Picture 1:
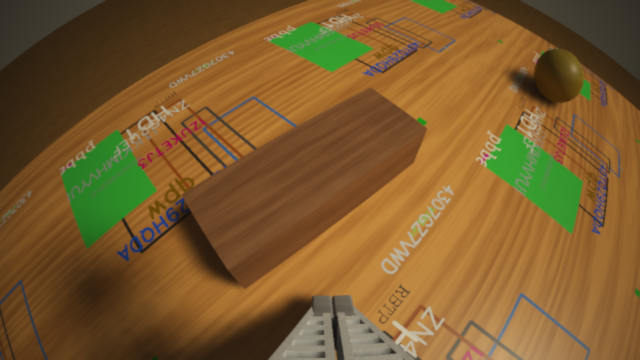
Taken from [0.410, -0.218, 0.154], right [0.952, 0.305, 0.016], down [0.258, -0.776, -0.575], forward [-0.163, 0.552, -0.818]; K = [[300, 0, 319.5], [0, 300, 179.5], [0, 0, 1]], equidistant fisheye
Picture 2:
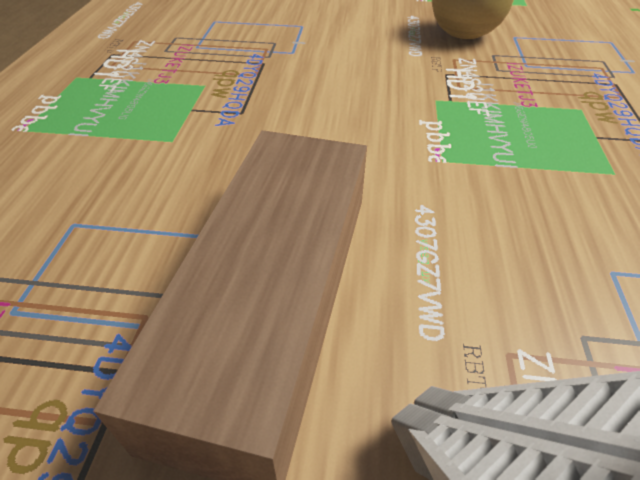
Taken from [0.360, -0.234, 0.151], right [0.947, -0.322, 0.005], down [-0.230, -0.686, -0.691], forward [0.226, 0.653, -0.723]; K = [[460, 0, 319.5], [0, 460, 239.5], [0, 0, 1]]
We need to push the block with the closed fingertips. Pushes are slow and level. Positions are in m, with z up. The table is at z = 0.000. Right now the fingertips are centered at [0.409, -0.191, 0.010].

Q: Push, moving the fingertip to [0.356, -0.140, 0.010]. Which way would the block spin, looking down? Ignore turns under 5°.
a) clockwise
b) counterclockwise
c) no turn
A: a
